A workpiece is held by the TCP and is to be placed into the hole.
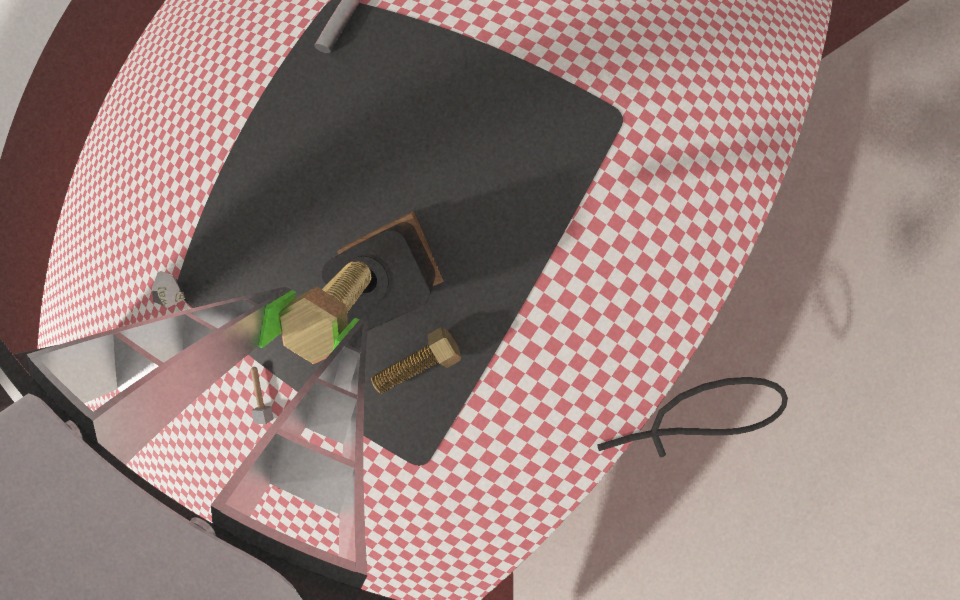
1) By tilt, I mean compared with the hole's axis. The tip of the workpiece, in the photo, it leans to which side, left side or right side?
right

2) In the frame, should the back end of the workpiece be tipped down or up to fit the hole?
up

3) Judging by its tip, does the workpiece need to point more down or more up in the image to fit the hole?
down

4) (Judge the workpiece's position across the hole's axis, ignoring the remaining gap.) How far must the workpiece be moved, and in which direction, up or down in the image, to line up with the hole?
12 mm down

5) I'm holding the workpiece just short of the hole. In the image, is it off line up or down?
up
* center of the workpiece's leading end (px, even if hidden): (357,274)
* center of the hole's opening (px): (363,281)
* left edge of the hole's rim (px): (351,281)
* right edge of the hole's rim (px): (376,281)
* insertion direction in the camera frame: [-0.04, -0.30, 0.95]
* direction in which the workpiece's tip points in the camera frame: [-0.01, -0.39, 0.92]
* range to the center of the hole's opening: 24.1 cm
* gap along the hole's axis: 31 mm
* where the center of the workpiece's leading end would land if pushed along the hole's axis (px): (370,262)
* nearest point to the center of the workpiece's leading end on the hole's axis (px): (350,295)
